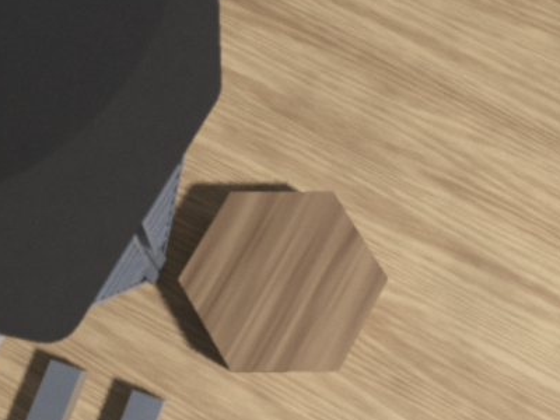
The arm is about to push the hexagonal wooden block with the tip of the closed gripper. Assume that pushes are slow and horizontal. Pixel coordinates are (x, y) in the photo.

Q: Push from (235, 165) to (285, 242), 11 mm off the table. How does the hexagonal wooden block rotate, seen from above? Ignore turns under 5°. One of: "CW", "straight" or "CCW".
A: CW
